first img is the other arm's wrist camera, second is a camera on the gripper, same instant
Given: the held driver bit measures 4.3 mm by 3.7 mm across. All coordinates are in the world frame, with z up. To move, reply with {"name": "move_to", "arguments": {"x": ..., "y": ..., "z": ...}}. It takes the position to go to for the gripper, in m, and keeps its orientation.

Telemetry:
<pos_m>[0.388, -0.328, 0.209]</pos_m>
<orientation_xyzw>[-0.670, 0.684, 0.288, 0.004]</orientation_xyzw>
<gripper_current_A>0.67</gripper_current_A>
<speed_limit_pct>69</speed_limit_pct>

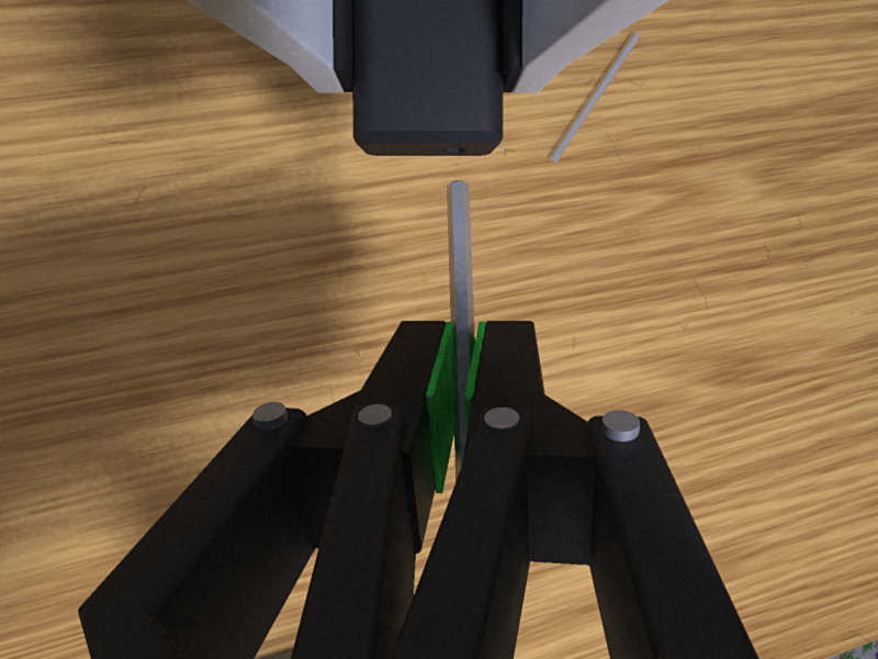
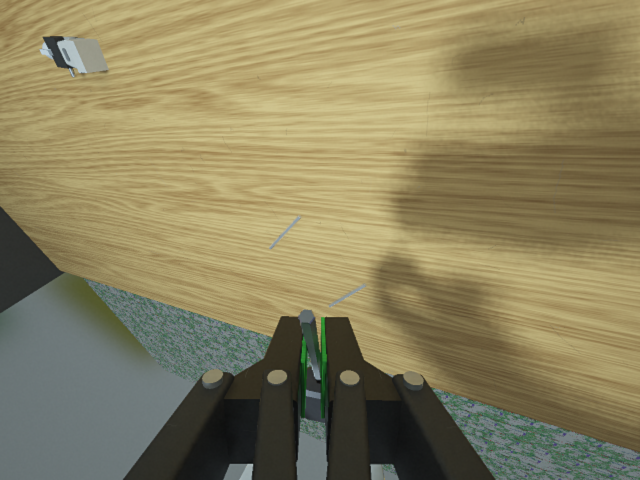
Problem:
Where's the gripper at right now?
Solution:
[0.388, -0.328, 0.209]
